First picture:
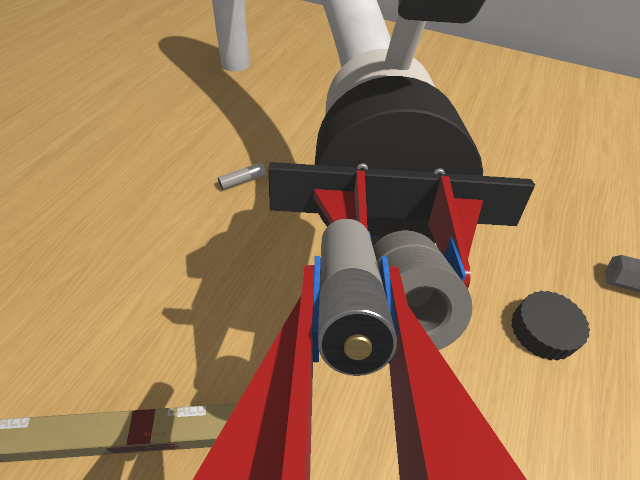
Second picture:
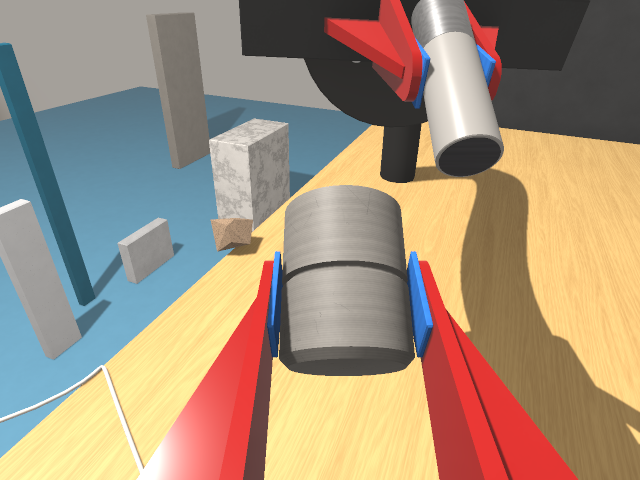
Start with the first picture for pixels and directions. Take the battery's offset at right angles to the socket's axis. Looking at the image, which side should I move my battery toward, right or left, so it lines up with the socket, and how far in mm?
Right, 15.5 mm

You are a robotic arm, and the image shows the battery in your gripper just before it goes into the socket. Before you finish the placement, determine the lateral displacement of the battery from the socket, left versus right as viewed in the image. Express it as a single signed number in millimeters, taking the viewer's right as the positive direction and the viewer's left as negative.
-15.5 mm

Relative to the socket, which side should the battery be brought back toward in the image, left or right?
Right

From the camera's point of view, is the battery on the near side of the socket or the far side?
The near side.

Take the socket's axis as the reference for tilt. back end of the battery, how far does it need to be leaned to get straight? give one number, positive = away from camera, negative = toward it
-3°
